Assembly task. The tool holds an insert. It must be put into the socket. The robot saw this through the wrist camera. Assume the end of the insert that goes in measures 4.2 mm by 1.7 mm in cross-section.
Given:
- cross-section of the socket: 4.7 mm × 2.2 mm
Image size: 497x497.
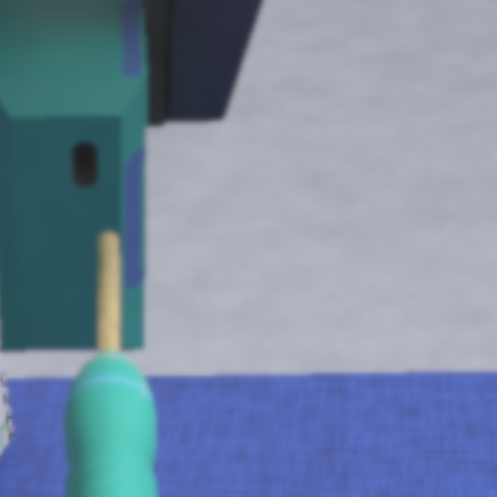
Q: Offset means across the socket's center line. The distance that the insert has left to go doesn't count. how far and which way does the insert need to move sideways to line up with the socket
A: 1.8 mm left

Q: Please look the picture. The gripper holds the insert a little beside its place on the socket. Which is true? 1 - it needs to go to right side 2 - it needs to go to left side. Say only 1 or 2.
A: 2

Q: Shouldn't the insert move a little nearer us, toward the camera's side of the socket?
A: No

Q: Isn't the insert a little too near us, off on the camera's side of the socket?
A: Yes

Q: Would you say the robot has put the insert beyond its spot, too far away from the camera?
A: No
